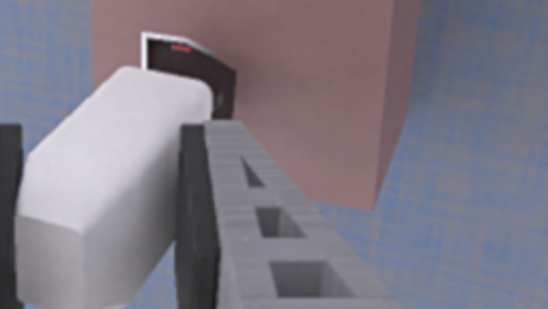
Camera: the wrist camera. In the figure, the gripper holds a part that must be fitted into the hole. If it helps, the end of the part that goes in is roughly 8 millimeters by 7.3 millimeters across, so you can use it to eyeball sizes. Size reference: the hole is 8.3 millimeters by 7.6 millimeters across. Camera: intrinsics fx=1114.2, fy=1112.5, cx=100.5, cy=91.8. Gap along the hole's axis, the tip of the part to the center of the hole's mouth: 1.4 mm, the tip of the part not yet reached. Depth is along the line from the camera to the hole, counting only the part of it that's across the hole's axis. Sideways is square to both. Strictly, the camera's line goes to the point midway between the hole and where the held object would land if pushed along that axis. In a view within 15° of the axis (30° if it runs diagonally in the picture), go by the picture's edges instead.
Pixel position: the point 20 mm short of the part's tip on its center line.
(131, 170)
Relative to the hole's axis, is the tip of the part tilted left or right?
Right
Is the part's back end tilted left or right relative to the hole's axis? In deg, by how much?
2.0° left
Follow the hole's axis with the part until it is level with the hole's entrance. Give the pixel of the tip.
(207, 81)
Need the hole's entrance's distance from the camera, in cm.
12.4 cm
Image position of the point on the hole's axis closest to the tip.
(174, 80)
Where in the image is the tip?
(204, 87)
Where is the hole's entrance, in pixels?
(178, 75)
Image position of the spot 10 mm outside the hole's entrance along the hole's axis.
(147, 113)
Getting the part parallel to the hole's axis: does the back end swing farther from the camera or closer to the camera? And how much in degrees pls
1.4° closer
